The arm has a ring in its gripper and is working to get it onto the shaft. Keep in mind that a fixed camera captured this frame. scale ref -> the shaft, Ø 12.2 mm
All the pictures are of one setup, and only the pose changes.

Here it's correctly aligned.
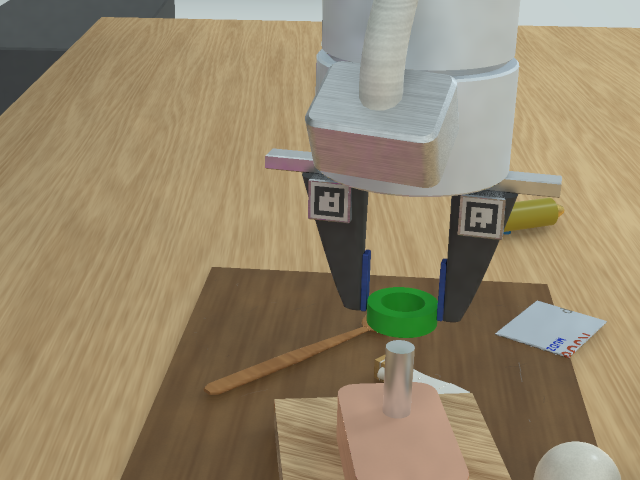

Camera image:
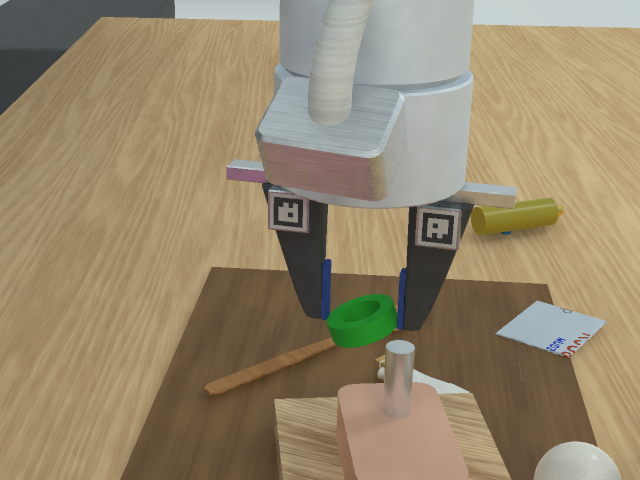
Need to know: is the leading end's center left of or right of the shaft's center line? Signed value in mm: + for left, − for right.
+15

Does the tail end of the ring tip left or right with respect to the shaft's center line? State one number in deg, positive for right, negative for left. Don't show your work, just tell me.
-20

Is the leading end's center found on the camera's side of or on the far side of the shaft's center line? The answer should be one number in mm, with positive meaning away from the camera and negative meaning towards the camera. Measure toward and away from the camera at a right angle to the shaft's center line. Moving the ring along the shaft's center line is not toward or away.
+3

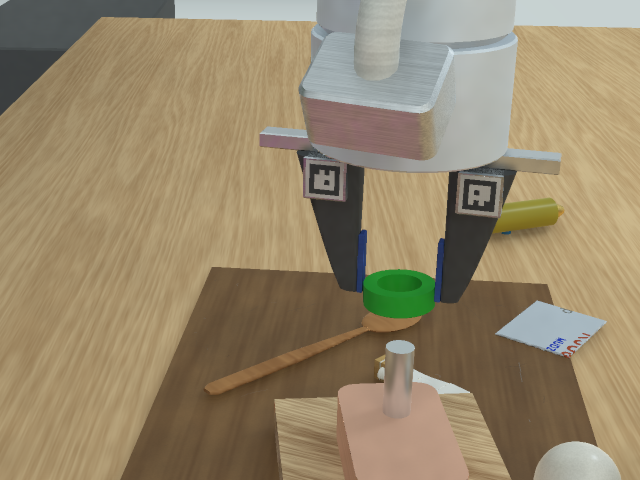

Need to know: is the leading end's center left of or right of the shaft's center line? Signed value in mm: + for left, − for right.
+2

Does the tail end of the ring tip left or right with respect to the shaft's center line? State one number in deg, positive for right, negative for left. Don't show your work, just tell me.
-2

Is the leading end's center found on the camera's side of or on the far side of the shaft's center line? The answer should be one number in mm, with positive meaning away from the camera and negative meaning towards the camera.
-4

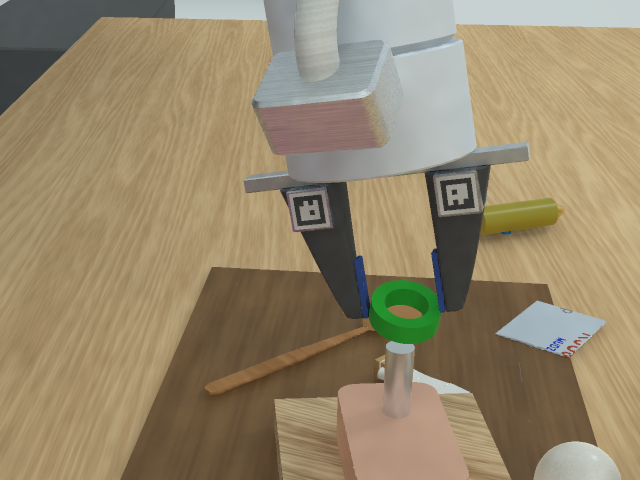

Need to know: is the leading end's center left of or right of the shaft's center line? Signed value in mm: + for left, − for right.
-1

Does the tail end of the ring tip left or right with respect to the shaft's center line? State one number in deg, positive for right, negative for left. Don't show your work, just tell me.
+5

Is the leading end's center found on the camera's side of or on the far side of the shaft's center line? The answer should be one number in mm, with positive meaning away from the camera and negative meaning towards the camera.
+2

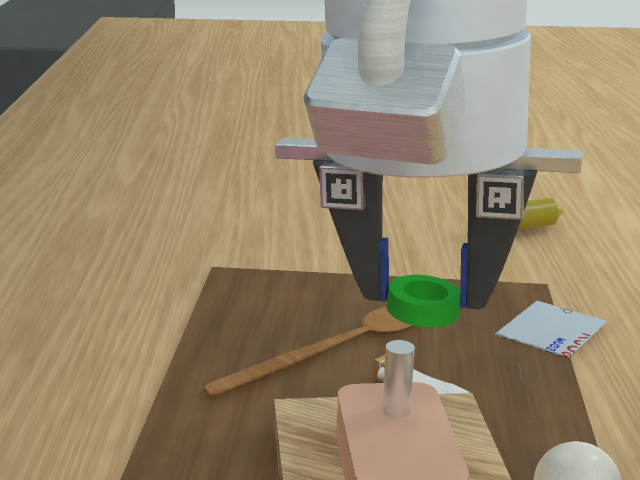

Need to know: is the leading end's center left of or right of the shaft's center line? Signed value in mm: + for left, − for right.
-8

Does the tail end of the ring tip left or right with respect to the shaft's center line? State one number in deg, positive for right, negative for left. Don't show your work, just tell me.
+3

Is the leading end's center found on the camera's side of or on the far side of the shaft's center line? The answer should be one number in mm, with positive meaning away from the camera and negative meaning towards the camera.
-10

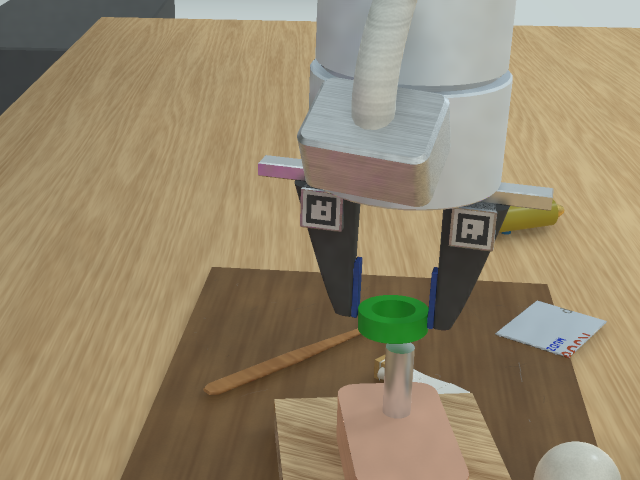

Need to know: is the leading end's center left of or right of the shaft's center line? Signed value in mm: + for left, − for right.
+4

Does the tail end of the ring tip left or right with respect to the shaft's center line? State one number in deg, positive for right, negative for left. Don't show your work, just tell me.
-1

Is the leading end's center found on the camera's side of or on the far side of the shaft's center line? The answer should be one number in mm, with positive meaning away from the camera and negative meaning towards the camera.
+1

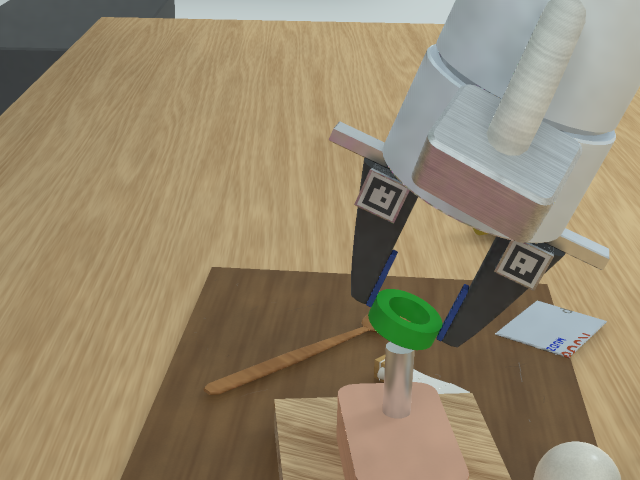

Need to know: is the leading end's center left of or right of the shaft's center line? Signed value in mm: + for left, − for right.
0

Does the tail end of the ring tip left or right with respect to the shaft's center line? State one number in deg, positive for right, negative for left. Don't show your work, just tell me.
+21

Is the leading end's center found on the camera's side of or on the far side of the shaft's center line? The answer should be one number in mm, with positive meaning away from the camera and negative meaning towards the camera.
-3

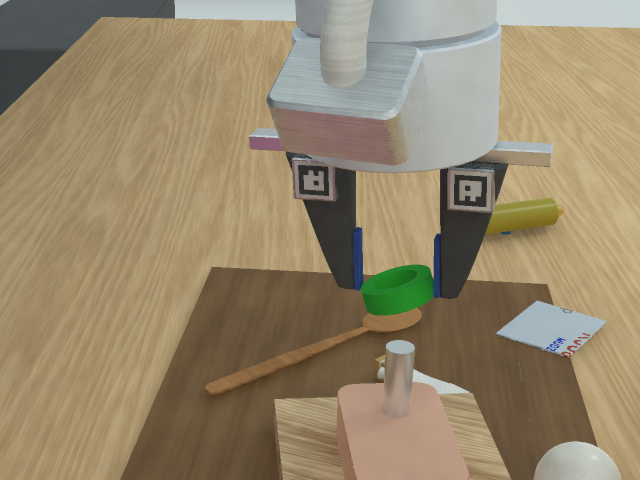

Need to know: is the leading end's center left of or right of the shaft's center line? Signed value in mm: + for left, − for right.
+1

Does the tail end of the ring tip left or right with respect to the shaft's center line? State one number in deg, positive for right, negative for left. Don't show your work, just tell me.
-19

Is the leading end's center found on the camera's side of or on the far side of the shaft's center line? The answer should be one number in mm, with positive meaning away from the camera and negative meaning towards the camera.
-6
